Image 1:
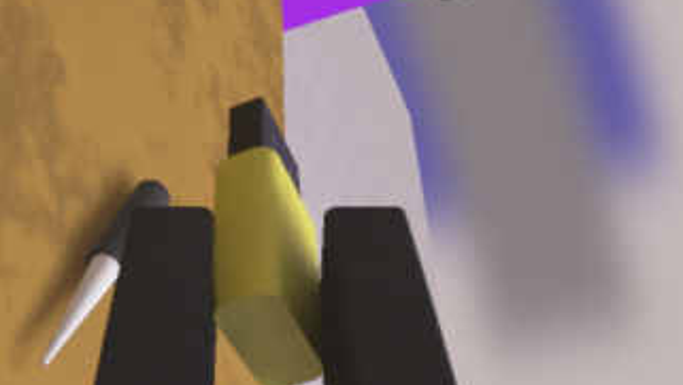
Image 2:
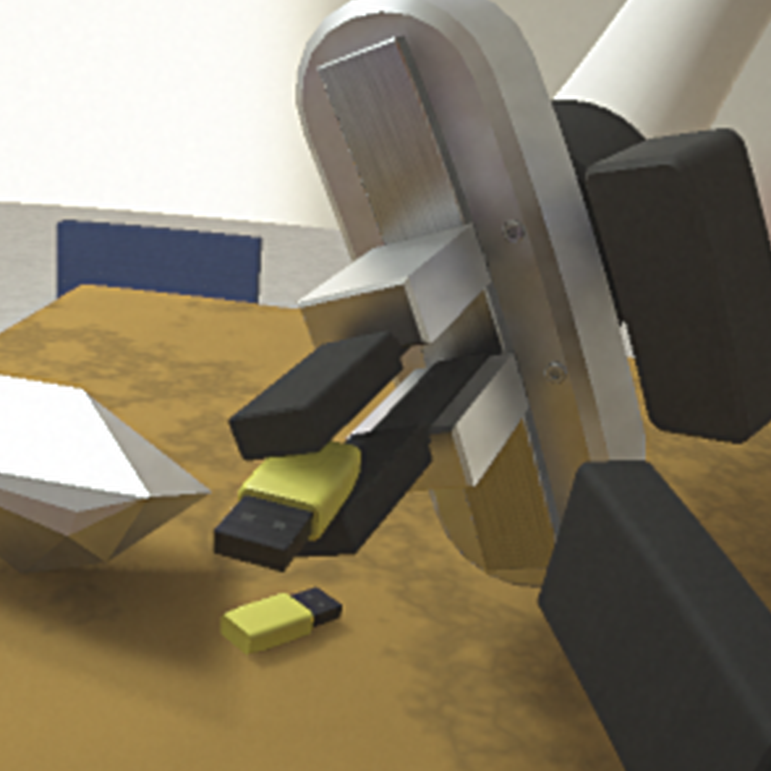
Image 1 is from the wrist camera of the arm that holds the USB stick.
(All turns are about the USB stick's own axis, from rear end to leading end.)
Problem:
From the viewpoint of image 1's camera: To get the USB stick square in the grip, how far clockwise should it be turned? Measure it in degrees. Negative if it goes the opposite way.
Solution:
24
